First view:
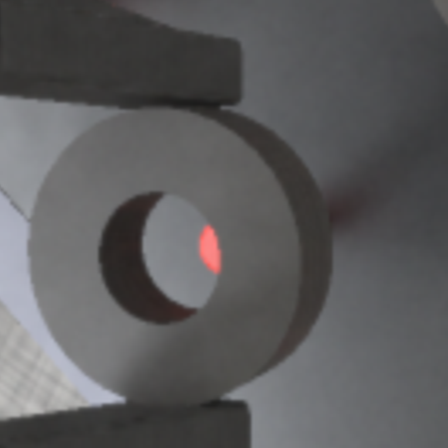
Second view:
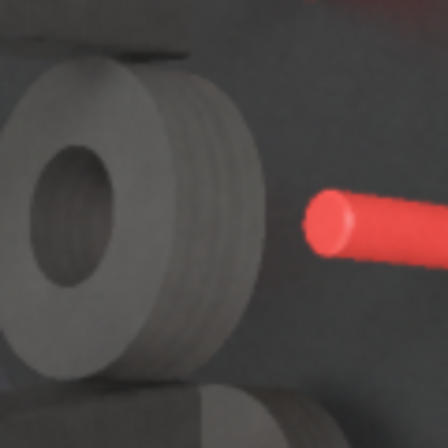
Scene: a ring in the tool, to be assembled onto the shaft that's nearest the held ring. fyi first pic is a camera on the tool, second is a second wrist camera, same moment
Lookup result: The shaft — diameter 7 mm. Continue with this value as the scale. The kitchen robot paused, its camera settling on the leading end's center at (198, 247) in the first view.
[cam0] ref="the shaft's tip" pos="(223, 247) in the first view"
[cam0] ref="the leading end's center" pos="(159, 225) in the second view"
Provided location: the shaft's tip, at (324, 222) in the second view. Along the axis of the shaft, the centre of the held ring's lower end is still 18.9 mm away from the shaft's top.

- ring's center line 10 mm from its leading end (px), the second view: (80, 217)
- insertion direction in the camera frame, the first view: [0.45, -0.07, 0.89]
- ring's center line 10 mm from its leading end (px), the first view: (162, 257)
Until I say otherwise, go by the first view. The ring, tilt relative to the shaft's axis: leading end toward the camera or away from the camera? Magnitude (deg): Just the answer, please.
0 degrees
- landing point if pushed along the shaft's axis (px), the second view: (292, 240)
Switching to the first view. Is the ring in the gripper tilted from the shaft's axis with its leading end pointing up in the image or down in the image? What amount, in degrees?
0 degrees
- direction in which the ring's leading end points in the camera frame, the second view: [0.81, 0.11, 0.57]
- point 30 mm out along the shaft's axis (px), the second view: (102, 195)
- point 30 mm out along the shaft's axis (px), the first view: (120, 276)
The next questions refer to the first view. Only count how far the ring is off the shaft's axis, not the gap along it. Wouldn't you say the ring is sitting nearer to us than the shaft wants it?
Yes
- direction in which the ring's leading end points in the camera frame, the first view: [0.45, -0.07, 0.89]
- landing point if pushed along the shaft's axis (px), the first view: (256, 231)
